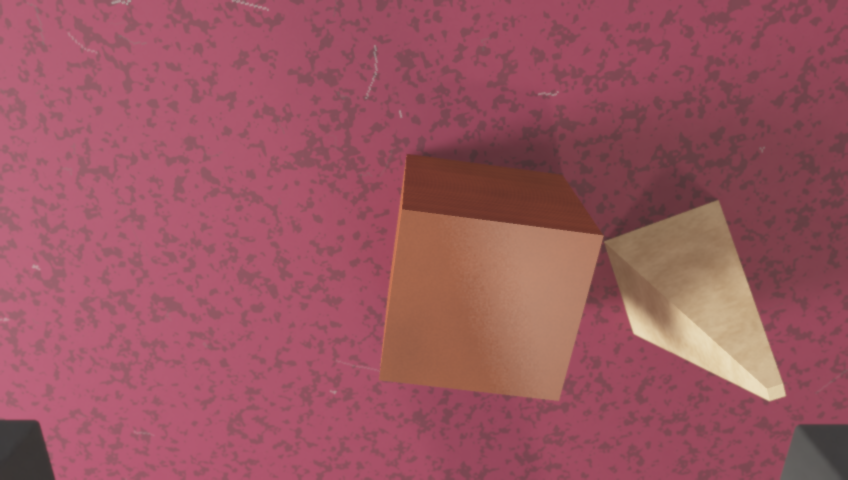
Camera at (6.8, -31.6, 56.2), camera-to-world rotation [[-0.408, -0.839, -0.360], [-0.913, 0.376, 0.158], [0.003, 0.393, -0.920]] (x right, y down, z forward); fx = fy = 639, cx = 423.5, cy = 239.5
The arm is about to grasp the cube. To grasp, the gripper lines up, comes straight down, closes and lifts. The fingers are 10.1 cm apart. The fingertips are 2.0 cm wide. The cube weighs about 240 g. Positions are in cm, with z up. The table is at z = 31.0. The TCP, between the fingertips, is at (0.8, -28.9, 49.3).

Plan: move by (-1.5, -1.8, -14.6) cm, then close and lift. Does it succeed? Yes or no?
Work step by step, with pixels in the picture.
Open fingertips: (341, 188) and (627, 190)
Their height above the table: 3.7 cm
Way in: clear.
The fingers overlap it by 2.8 cm from their tips.
Width at the pads: 6.5 cm
Once gripped, the pads press on it head-on.
Weight: about 240 g
Center of mass: (477, 269), 3.1 cm horizontally from the middle of where it's gripped
The pads can hold that.
Answer: Yes

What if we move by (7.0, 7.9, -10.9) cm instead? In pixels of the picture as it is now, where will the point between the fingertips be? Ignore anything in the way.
(55, 99)

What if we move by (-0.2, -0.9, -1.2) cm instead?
(478, 413)
